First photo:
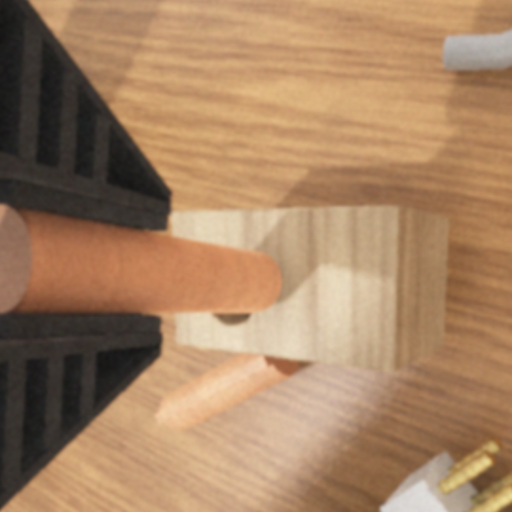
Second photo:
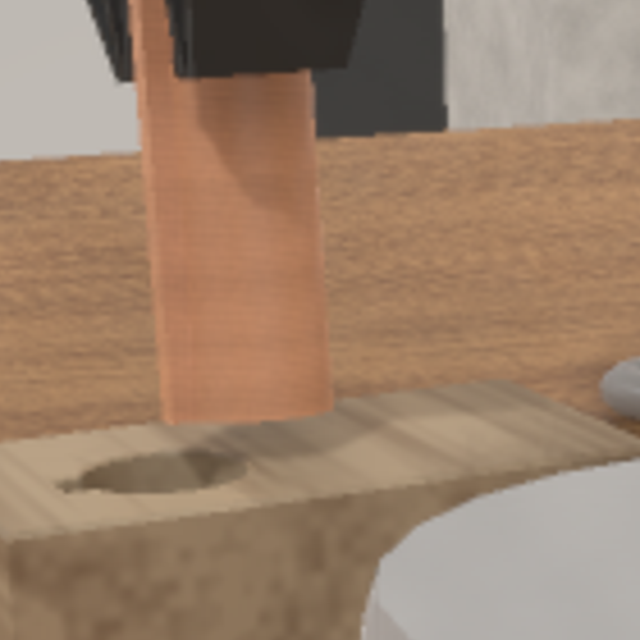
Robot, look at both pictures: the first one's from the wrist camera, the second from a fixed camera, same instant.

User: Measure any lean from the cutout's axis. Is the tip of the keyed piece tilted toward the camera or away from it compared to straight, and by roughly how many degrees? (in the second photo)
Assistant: Toward the camera, 6°
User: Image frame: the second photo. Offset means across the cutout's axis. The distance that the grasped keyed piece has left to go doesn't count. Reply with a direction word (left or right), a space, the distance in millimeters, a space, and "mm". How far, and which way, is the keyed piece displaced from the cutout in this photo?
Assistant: right 8 mm
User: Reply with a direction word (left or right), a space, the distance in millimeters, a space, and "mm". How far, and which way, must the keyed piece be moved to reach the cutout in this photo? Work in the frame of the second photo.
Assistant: left 8 mm
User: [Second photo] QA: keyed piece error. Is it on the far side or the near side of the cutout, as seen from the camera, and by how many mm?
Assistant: Far side, 6 mm
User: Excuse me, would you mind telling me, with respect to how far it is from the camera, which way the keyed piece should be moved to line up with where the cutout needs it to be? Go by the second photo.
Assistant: Nearer the camera
